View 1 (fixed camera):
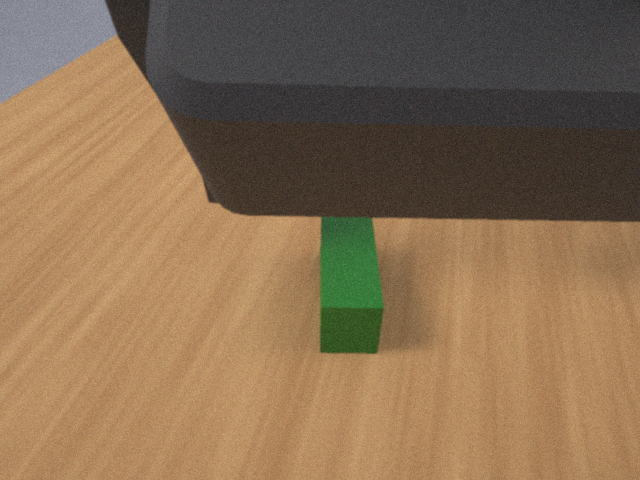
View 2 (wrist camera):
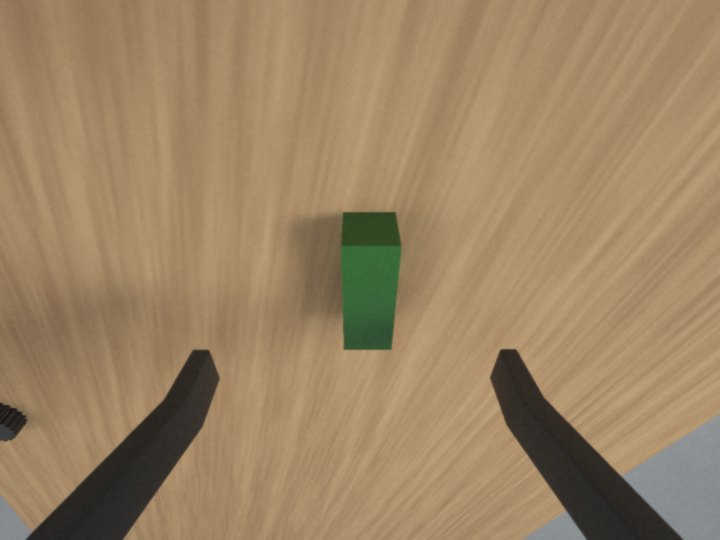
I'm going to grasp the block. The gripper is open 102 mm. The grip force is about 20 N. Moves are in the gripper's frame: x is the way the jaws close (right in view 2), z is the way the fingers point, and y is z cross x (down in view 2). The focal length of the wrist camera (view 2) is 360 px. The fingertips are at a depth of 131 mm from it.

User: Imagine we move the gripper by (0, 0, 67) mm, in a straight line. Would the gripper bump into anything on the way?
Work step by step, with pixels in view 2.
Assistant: Path of the gripper's tip: (355, 364) to (355, 257)
Height above the table: 48 mm to -19 mm
After 49 mm, a finger hits the table at (466, 266).
Answer: Yes.

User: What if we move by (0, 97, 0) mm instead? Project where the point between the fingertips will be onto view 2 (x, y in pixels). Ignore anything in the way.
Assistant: (355, 480)

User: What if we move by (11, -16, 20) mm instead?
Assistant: (383, 294)

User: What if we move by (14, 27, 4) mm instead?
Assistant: (388, 396)

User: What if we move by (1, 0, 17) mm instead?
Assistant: (356, 330)

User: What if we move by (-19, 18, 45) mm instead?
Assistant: (317, 313)

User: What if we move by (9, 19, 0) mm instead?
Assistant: (377, 394)

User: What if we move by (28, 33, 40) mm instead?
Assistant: (410, 341)
